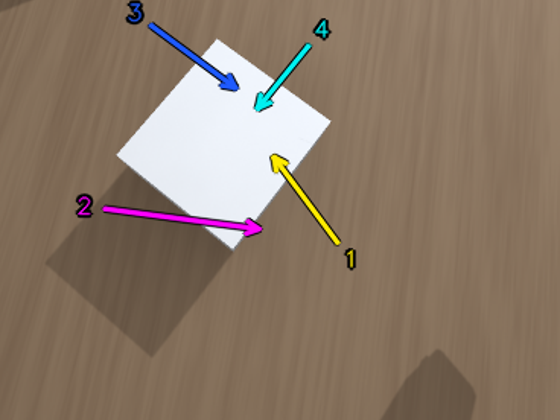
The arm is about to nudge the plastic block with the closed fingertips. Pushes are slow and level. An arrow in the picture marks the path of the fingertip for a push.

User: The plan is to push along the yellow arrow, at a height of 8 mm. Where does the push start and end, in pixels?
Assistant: From [337, 242] to [273, 157]

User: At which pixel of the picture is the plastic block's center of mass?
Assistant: [225, 148]

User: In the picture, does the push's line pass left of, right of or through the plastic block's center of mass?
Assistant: Right of it

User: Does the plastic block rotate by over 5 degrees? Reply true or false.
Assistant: true
